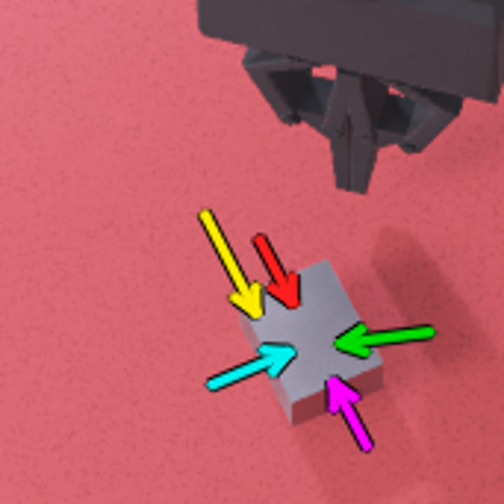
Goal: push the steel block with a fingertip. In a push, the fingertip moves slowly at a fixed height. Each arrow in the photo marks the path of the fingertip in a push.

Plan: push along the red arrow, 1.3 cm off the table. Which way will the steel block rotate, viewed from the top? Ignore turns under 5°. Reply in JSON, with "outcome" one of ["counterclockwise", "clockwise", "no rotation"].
{"outcome": "no rotation"}
